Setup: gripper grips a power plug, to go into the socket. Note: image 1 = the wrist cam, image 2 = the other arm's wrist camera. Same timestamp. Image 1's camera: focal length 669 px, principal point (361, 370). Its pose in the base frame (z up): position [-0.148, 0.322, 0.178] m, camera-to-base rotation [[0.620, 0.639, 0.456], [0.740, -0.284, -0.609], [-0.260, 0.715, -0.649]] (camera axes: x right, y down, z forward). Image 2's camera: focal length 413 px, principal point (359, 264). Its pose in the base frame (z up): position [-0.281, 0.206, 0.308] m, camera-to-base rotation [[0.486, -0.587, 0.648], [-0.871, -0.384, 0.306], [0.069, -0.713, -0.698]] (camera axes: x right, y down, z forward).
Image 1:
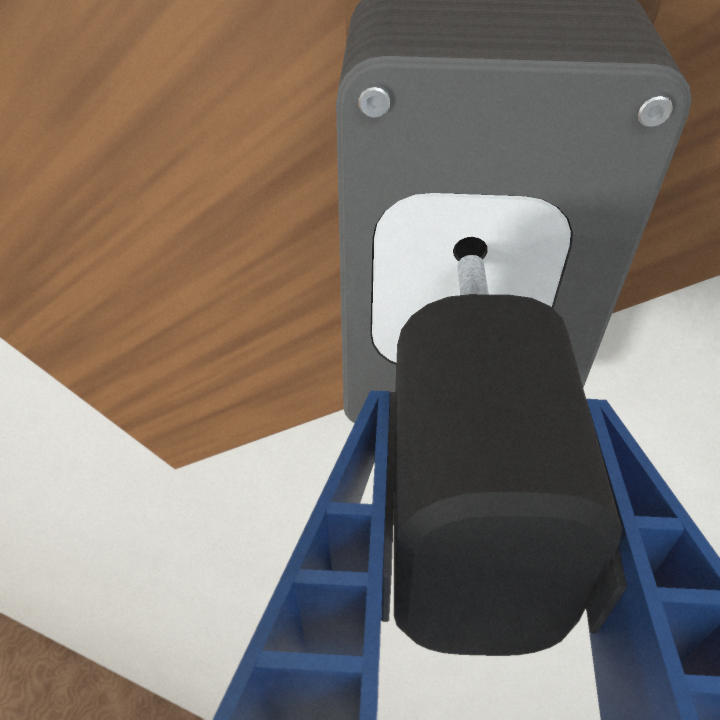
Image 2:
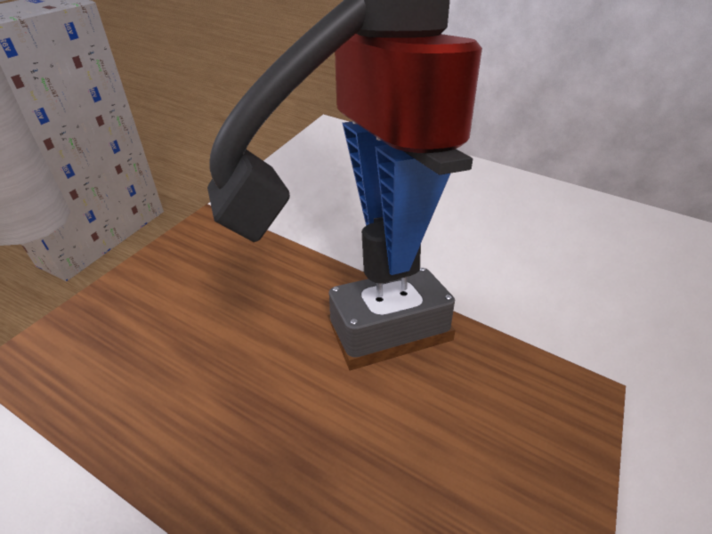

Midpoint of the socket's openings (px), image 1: (463, 294)
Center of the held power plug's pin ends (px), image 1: (464, 308)
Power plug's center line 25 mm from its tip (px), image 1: (477, 419)
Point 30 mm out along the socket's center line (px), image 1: (472, 430)
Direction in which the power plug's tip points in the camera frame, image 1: [0.03, -0.71, 0.70]
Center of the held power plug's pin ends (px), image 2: (392, 292)
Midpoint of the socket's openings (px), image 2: (391, 296)
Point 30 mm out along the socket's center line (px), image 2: (393, 261)
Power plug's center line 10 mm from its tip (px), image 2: (392, 280)
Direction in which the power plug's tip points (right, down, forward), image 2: [0.05, 0.84, 0.54]
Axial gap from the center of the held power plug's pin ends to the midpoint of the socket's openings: 3.5 mm
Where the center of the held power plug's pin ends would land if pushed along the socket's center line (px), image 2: (392, 296)
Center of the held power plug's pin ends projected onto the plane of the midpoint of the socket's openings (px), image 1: (463, 295)
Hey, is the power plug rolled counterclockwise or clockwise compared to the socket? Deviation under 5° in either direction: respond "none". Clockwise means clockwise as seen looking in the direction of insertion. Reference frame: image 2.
none
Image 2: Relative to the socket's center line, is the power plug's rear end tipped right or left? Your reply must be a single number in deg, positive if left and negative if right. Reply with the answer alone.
3
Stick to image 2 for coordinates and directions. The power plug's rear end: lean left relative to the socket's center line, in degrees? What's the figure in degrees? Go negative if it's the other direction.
3
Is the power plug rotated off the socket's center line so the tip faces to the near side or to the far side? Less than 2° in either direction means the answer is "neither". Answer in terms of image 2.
neither
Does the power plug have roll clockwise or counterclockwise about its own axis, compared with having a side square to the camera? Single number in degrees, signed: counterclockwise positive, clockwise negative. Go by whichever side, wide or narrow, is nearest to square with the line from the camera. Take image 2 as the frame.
25
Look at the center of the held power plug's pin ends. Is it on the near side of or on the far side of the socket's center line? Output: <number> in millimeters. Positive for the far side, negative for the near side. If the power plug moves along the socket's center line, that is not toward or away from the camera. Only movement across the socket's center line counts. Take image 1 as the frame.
0.3
